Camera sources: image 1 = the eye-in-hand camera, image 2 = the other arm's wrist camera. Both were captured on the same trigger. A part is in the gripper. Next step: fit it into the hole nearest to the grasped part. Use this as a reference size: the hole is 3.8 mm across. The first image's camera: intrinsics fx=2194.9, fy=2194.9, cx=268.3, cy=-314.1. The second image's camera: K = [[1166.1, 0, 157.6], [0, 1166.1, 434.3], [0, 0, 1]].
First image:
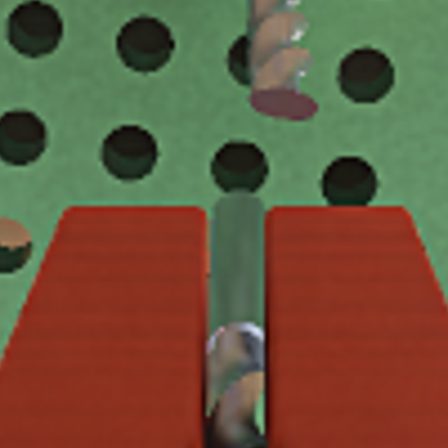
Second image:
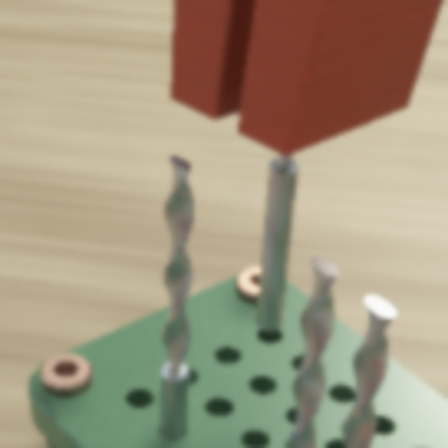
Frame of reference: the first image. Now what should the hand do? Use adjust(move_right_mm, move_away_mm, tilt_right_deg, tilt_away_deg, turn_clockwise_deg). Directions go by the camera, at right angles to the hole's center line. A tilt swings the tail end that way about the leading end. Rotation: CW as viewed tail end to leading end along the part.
adjust(0.0, 0.1, 0, 0, 0)
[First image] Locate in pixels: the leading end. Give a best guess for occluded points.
x=239, y=215
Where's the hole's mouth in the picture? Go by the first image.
x=239, y=168
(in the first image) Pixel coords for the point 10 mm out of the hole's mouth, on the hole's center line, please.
x=239, y=215
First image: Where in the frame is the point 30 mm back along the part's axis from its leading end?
x=239, y=408
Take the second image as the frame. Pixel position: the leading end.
x=268, y=324
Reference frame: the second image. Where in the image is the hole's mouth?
x=263, y=384
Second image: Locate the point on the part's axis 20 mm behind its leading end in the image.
x=281, y=188
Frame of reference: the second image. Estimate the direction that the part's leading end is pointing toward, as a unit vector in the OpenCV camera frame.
[-0.01, 0.71, 0.70]
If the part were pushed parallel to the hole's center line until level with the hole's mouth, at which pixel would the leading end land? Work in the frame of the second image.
x=262, y=385
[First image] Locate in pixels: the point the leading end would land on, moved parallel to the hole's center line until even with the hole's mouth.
x=239, y=167
